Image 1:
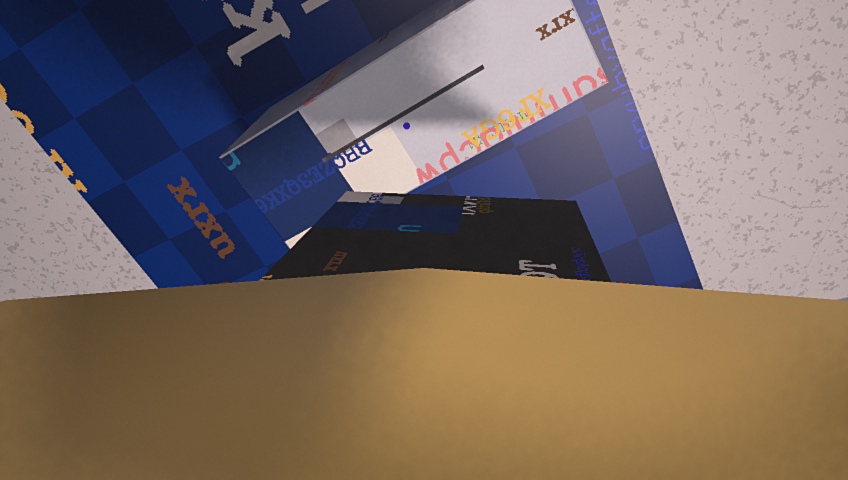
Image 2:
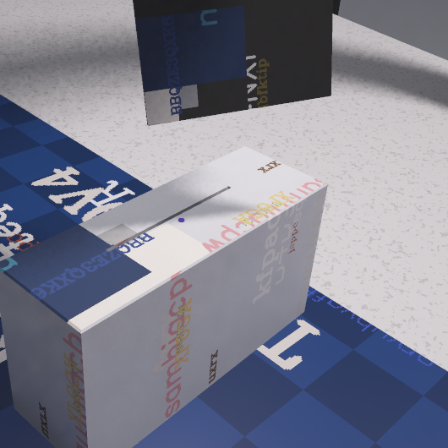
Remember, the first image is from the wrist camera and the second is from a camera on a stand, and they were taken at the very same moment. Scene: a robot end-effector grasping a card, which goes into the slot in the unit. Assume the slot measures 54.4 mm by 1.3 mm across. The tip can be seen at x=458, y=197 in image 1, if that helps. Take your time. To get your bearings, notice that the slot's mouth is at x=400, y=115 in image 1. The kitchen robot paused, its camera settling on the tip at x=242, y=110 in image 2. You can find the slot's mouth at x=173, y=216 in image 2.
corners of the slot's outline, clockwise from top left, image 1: x=324, y=157, x=479, y=66, x=481, y=70, x=327, y=161
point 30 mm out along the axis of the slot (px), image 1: x=392, y=148
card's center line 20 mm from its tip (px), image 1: x=452, y=222
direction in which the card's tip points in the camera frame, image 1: [0.12, -0.33, 0.94]
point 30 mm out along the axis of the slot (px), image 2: x=176, y=129
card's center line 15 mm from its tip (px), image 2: x=239, y=56
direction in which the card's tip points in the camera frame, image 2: [0.07, 0.88, 0.47]
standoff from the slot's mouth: 39 mm
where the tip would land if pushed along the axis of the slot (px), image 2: x=230, y=226
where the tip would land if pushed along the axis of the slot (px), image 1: x=455, y=146
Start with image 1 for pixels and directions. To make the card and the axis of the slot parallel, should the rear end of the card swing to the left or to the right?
right
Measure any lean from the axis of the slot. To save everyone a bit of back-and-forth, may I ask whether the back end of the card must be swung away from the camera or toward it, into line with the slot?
Away
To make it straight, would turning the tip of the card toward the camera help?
Yes
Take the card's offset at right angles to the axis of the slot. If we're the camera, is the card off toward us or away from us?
away from us
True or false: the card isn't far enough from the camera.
False
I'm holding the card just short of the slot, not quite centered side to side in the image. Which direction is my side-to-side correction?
Leftward.
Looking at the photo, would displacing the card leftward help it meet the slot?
Yes
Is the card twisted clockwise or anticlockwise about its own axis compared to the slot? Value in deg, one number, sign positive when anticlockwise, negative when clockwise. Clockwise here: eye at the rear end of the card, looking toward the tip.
-31
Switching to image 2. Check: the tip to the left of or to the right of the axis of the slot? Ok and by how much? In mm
18 mm right
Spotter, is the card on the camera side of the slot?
Yes
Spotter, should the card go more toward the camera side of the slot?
No
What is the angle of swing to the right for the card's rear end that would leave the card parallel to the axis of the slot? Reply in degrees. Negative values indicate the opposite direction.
8
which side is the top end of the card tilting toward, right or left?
left
